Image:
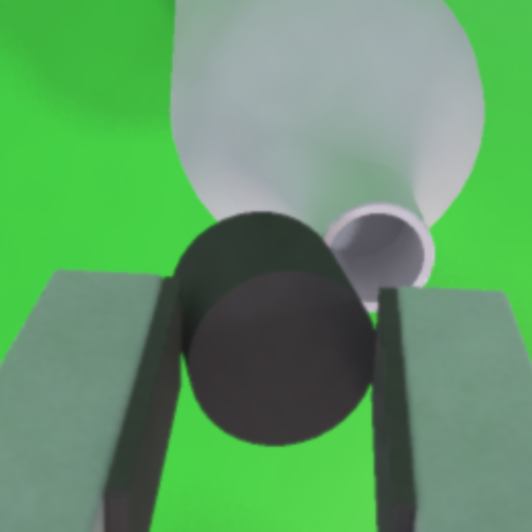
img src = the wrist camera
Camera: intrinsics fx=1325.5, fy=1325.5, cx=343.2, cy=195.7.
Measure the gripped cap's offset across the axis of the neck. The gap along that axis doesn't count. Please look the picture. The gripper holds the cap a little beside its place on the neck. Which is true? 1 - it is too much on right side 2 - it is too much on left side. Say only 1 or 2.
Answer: 2
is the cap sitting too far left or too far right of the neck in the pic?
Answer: too far left
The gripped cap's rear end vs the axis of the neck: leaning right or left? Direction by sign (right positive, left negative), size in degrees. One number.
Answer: 7
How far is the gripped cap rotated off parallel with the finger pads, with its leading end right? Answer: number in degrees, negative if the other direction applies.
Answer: -13
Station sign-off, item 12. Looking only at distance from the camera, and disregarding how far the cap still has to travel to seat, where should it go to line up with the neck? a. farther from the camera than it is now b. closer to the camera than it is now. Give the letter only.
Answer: a
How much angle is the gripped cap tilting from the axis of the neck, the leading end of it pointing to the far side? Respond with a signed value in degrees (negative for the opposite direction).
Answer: 0
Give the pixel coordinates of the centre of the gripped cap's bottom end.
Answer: (255, 290)
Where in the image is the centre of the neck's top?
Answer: (376, 258)
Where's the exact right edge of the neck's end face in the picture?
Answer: (434, 245)
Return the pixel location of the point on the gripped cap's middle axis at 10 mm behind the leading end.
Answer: (274, 335)
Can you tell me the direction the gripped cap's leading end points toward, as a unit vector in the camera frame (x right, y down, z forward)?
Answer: [-0.22, -0.32, 0.92]
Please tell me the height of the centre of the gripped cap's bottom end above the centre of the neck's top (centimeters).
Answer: 1.12 cm
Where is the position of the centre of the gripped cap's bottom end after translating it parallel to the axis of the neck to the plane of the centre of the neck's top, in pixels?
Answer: (250, 244)
